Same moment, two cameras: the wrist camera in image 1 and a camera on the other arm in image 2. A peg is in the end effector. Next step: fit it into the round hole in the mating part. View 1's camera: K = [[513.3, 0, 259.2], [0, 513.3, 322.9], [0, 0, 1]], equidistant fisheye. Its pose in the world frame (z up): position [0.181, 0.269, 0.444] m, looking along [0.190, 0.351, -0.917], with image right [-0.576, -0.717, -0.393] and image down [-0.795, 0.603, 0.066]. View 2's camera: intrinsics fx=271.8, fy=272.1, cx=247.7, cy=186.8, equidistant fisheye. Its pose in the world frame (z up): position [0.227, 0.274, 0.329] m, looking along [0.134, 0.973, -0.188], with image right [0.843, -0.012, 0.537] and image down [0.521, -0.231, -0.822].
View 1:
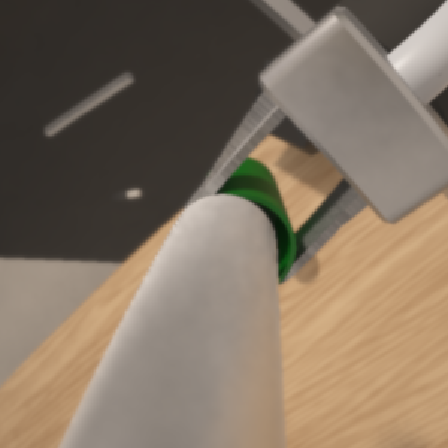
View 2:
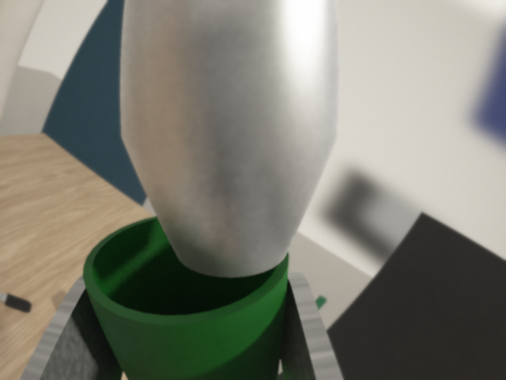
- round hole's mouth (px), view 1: (240, 248)
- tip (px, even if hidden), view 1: (227, 226)
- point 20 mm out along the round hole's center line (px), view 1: (240, 272)
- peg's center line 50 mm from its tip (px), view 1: (209, 303)
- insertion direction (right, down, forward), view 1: [-0.04, -0.45, 0.89]
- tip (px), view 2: (231, 247)
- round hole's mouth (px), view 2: (183, 250)
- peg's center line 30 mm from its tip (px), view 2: (230, 27)
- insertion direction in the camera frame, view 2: [0.01, 0.96, 0.30]
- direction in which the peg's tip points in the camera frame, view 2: [0.00, 0.97, 0.25]
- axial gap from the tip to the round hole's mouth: 1.9 mm
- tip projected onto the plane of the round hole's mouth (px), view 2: (232, 258)
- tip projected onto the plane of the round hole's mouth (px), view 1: (227, 225)
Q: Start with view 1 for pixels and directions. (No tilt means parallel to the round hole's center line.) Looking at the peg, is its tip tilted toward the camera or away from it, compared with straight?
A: toward
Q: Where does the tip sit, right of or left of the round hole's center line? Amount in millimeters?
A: left, 4.0 mm
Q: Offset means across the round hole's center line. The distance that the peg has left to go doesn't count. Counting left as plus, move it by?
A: -4.0 mm
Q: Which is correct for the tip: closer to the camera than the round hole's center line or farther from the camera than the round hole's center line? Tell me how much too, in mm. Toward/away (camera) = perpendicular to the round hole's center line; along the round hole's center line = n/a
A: closer, 7.0 mm
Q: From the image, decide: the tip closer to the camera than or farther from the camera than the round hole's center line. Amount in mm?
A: closer, 7.0 mm
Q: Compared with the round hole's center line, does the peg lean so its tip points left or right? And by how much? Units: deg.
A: right, 3°
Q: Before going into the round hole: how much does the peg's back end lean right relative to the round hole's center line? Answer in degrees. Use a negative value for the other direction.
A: -3
